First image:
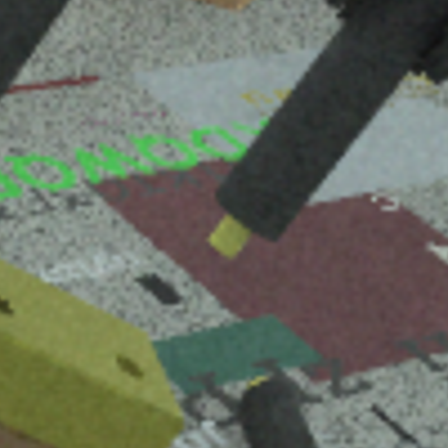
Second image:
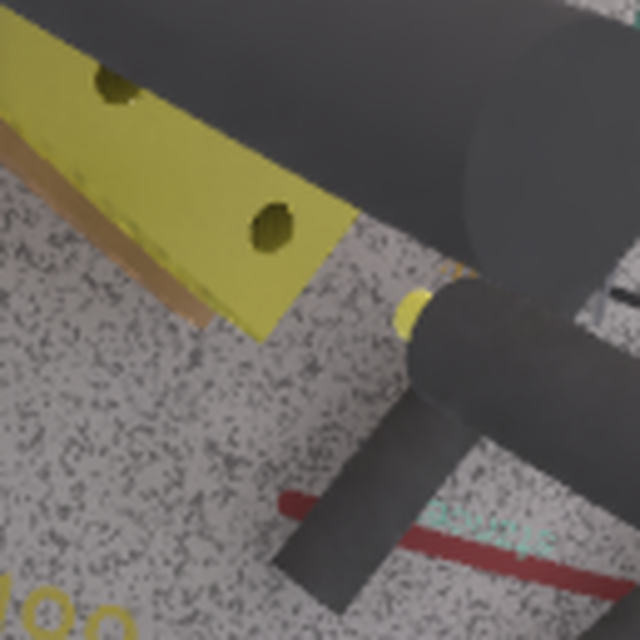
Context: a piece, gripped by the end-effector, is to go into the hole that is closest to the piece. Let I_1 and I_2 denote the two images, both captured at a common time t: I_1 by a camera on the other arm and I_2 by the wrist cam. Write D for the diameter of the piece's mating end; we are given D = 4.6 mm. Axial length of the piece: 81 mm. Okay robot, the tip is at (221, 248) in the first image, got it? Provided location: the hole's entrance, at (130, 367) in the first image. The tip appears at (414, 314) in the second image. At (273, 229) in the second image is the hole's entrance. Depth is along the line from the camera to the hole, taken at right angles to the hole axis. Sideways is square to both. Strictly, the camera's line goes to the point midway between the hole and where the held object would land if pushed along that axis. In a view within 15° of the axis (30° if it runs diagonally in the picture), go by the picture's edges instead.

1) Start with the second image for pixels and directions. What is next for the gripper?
It's lined up and straight, so guide it straight in.
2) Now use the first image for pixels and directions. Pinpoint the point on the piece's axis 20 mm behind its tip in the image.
(303, 141)
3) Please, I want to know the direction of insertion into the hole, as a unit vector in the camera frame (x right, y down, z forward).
[-0.57, 0.75, 0.33]
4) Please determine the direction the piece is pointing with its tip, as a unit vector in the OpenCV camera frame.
[-0.57, 0.75, 0.33]
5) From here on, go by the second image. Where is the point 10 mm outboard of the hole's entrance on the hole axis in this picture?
(329, 263)
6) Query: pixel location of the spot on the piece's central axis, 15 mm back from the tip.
(528, 380)
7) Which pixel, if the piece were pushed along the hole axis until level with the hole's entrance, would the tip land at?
(272, 228)
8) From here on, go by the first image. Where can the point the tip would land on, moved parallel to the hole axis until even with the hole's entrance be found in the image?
(129, 367)
